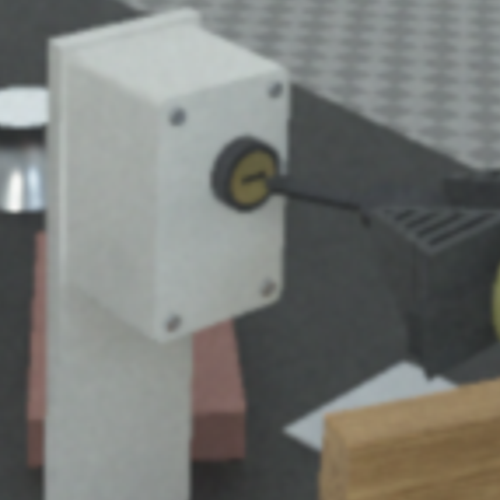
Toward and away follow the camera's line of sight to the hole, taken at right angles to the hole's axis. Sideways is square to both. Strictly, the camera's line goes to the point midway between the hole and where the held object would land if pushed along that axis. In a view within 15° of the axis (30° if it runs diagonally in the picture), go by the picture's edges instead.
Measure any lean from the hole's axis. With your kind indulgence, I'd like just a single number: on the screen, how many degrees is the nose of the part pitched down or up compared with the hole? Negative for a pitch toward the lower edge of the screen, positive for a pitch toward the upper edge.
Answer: -16°
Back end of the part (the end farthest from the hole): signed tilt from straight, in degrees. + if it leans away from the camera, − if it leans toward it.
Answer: 31°
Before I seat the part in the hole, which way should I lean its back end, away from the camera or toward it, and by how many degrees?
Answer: Toward the camera, by 31 degrees.
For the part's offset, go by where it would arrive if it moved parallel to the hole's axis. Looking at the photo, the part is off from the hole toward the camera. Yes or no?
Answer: Yes
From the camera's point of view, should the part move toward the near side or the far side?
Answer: Toward the far side.
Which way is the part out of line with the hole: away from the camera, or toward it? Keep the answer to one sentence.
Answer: It is out of line toward the camera.
